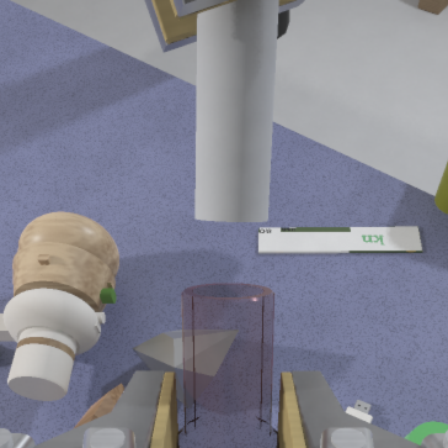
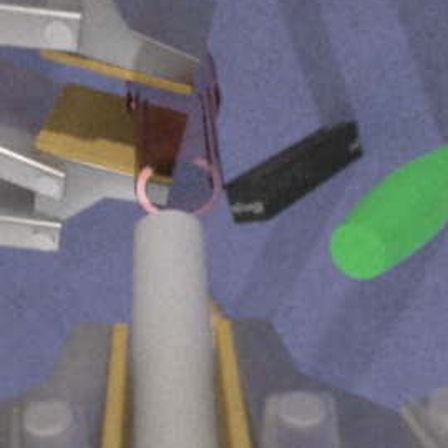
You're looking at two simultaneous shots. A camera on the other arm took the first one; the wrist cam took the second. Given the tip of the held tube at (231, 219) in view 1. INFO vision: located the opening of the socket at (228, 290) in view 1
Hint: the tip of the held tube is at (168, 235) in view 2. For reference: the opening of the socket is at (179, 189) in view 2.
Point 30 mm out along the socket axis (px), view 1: (228, 85)
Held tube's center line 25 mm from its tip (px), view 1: (237, 33)
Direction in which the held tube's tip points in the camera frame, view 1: [-0.03, 0.95, 0.30]
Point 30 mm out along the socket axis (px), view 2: (188, 325)
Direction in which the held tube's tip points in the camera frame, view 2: [-0.04, -0.76, 0.65]
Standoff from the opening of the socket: 1.13 cm
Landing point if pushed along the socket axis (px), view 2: (166, 189)
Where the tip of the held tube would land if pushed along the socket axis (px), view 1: (231, 292)
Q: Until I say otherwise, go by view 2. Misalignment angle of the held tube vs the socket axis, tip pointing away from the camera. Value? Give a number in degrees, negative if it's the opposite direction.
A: -2
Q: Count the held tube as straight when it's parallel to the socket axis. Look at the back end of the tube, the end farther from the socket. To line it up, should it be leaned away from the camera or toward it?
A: Toward it
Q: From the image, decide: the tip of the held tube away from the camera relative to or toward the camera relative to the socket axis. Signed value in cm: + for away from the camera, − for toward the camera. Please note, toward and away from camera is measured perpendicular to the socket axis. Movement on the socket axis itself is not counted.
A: 0.00
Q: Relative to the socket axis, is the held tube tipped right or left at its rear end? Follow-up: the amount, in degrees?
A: Left, 1 degree
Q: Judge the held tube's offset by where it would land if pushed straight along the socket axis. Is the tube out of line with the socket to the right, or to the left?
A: left
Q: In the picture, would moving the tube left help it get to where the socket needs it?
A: No
